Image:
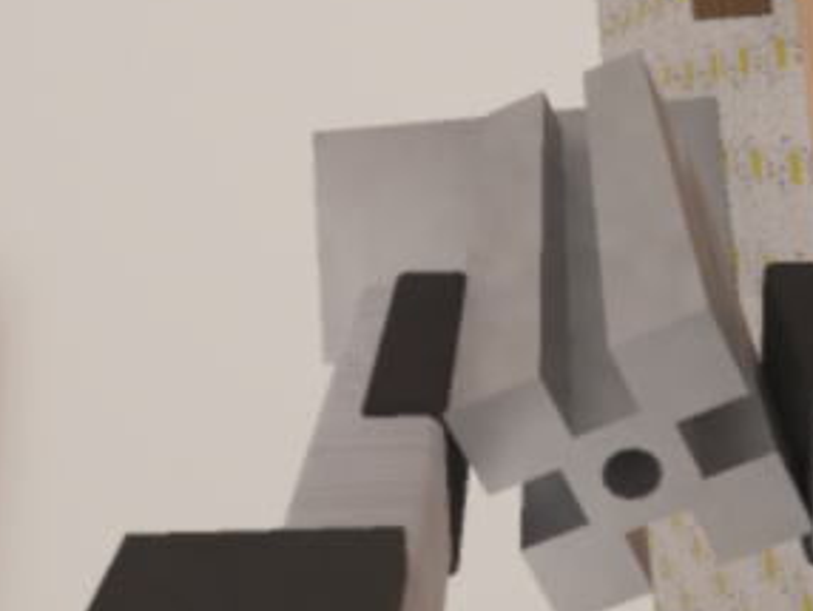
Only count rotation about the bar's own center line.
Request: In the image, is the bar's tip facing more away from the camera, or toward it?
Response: Away

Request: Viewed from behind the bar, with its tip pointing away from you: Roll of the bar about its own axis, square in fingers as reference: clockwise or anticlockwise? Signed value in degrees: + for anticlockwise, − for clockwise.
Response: 23
